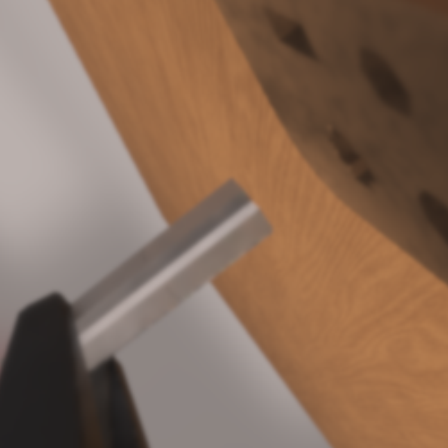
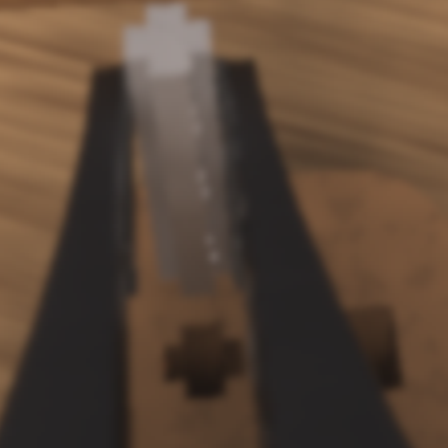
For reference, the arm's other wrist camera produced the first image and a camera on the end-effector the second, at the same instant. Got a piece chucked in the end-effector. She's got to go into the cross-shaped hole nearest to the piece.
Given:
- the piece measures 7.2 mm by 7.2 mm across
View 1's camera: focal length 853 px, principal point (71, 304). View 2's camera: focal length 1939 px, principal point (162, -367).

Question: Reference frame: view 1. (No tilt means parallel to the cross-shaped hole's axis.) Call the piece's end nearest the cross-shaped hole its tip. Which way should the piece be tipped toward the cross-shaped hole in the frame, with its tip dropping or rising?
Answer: dropping
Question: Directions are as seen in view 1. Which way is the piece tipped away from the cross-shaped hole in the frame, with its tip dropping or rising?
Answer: rising
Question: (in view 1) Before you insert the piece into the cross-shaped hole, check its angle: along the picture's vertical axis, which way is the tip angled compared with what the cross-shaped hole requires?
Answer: Up
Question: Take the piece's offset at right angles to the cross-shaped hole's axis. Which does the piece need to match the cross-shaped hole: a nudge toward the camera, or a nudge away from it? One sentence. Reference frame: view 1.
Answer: It needs a nudge toward the camera.
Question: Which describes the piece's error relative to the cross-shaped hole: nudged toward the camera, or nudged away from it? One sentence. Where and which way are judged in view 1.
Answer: It's nudged away from the camera.
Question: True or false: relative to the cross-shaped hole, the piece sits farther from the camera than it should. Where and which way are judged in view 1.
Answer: True
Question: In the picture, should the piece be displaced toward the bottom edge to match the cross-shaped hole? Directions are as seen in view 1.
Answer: Yes
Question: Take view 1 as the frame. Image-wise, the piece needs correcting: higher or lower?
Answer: Lower
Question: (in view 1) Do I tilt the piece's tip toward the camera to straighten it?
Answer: No.
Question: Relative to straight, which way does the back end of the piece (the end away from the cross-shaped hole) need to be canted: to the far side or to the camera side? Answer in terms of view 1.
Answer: Camera side
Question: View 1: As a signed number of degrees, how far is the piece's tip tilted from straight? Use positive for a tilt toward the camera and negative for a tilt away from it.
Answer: +2°
